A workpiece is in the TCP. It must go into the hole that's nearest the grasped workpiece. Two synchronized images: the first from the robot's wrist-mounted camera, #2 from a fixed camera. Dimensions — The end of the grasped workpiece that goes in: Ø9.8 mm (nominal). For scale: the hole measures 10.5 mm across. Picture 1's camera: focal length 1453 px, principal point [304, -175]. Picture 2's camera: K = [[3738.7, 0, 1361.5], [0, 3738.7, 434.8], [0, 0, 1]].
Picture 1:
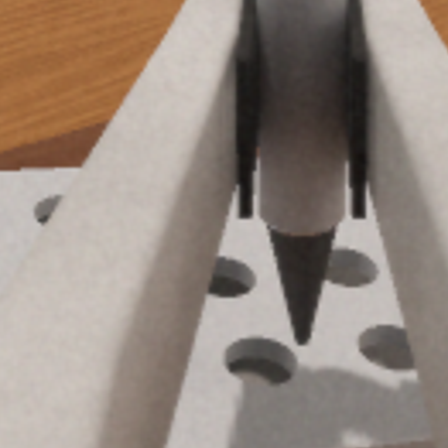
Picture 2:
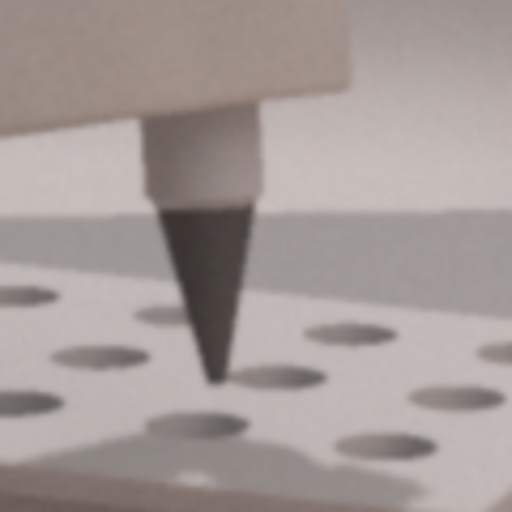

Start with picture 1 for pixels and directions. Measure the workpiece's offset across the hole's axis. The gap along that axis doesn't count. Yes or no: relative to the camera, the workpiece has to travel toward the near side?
No

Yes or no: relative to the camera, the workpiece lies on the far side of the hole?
No

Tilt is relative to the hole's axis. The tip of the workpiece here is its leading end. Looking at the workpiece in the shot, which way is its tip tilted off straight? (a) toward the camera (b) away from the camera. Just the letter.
a

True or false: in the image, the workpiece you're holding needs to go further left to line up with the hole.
True

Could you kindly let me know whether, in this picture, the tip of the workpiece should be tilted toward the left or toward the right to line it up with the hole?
The tip should be tilted toward the left.

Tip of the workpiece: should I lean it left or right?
Left.

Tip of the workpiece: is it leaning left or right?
Right.
